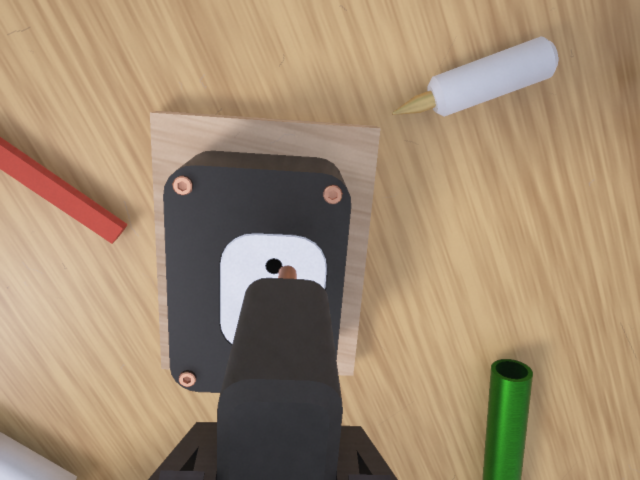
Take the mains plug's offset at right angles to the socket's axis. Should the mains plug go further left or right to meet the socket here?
left
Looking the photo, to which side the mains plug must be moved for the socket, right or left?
Left
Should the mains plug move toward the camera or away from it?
away
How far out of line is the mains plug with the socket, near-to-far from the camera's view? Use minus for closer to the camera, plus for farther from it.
-6.8 mm
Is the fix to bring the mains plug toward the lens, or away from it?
Away from the lens, 6.8 mm.
